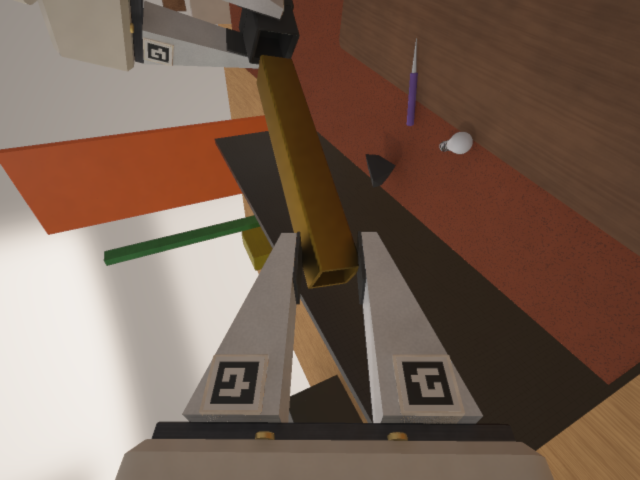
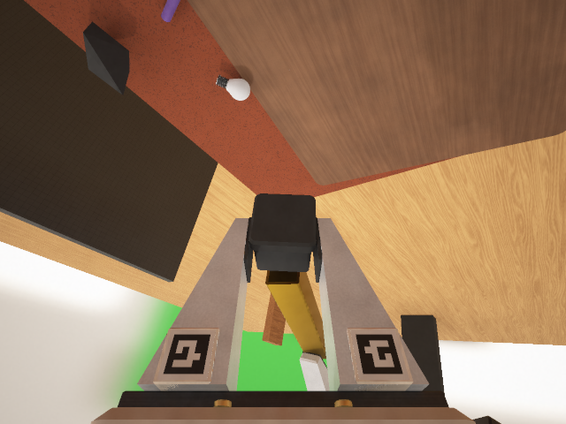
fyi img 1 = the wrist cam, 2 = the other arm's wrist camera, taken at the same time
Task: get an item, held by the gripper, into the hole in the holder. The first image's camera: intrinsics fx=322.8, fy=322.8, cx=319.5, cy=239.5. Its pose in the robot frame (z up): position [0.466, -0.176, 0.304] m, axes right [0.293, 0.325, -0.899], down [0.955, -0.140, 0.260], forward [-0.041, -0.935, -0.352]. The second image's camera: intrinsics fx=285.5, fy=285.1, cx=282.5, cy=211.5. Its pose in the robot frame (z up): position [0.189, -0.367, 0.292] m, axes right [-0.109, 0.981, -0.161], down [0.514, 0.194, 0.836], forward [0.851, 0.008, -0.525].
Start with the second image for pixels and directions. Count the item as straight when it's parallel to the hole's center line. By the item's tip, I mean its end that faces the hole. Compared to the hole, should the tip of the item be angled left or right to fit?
Right.

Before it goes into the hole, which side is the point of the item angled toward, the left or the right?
It's angled toward the left.

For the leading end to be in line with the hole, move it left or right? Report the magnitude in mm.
right, 0.5 mm

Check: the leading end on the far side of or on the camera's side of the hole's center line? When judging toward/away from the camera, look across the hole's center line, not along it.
camera's side

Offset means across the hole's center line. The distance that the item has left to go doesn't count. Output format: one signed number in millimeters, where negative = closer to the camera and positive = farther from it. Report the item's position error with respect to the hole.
-3.6

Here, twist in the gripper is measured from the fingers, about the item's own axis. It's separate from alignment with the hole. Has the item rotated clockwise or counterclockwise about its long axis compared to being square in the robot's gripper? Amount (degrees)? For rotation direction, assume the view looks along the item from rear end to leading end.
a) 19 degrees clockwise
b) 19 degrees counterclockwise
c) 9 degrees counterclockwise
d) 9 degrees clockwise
a

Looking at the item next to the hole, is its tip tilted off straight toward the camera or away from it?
Its tip is tilted off away from the camera.

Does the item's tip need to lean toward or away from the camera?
It needs to lean toward the camera.

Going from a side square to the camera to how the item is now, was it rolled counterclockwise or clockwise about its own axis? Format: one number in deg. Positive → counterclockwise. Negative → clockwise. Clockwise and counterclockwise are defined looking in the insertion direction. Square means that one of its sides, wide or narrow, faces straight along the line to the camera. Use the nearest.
26

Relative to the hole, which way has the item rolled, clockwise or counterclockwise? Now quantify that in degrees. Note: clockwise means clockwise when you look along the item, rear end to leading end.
counterclockwise, 2 degrees

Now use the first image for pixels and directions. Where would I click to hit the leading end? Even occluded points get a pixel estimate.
(274, 72)

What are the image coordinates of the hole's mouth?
(273, 49)

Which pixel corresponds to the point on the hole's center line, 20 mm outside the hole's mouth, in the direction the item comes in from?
(280, 75)

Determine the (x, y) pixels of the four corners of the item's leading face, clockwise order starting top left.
(260, 54), (293, 59), (286, 87), (256, 85)

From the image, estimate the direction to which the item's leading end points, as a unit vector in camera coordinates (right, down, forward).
[-0.25, -0.87, 0.43]

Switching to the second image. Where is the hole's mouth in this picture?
(284, 248)

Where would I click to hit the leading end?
(283, 269)

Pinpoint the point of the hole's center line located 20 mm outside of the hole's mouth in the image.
(284, 265)

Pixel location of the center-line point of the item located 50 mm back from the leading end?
(299, 305)

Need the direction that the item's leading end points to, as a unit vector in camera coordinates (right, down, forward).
[-0.23, -0.67, -0.71]

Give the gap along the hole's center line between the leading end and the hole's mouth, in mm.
17.8 mm

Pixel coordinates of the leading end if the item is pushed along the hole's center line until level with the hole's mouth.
(283, 254)

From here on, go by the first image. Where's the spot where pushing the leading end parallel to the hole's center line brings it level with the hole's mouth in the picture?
(268, 48)
